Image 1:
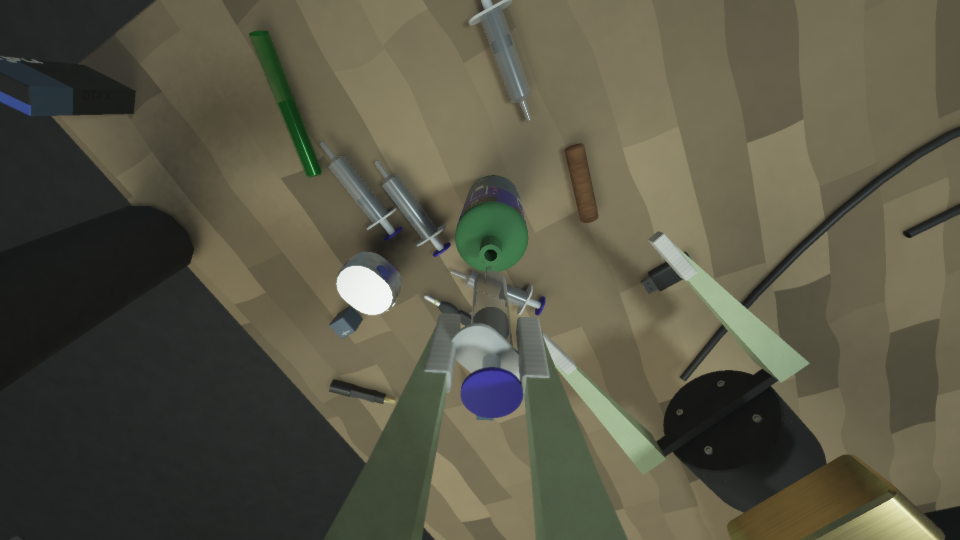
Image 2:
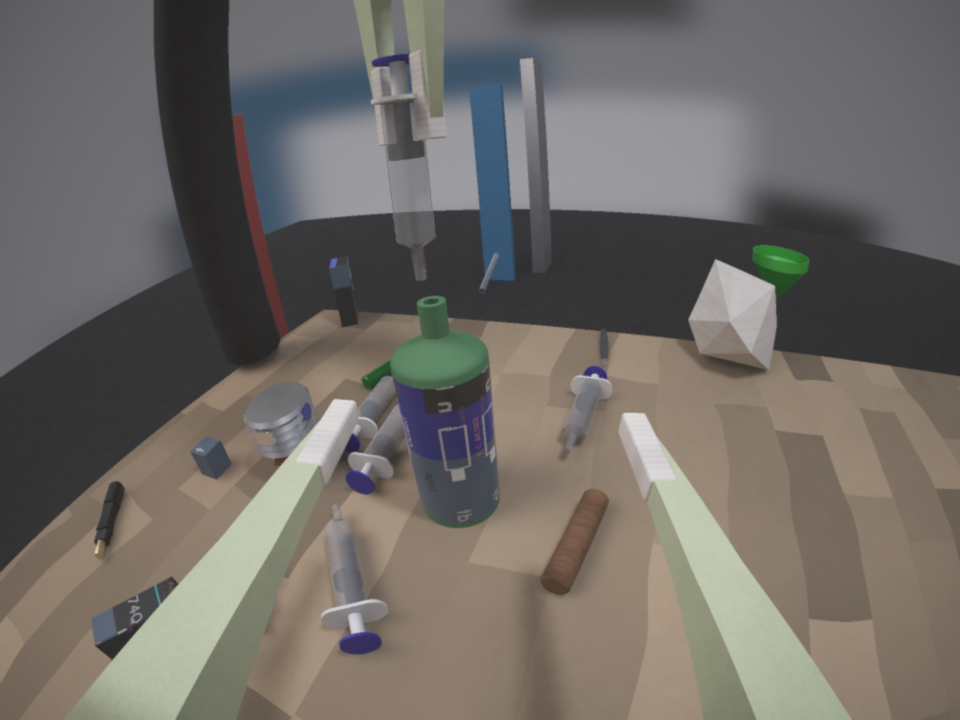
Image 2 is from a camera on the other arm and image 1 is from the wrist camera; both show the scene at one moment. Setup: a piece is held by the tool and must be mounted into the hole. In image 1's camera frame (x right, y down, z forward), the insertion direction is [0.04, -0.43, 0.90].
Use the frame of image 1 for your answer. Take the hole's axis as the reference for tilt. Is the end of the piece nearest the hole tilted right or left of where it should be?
left
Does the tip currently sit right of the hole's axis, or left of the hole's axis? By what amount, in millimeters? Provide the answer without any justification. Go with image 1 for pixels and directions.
0.0 mm
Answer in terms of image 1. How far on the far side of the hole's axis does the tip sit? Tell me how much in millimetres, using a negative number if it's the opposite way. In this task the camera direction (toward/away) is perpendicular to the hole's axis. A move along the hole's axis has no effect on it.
3.2
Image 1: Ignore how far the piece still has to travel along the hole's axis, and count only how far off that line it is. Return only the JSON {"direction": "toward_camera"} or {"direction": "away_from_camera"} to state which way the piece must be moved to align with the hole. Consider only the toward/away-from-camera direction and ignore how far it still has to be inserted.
{"direction": "toward_camera"}
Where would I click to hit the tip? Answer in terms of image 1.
(489, 269)
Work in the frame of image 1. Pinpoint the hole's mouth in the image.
(490, 255)
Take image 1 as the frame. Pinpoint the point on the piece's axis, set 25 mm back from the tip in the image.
(490, 293)
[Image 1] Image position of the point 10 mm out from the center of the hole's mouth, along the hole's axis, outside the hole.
(490, 262)
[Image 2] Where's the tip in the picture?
(421, 278)
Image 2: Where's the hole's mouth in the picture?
(431, 301)
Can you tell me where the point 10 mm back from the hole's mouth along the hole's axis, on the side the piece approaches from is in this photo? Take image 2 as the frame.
(428, 278)
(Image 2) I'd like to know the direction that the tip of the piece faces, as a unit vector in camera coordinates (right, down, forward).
[0.07, 0.86, 0.51]
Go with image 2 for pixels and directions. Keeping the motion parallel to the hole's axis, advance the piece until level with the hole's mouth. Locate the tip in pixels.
(424, 303)
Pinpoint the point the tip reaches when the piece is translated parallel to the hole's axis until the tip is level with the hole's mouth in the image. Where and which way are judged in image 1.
(490, 261)
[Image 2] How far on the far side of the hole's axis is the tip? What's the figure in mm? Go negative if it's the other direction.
-1.6
